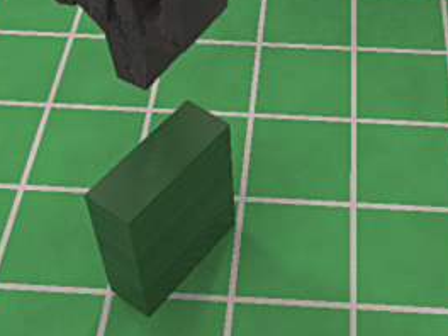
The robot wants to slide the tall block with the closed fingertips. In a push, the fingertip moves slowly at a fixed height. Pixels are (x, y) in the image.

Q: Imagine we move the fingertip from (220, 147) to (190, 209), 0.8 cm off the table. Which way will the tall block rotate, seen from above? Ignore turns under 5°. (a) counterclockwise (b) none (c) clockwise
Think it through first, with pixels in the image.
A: In the image, it goes mostly down.
The center of mass is at (167, 210). Projected to the push's height, it's at (173, 244).
The push's line passes through the center of mass.
Pushing down, through the center of mass, slides it with almost no turn.
Answer: b
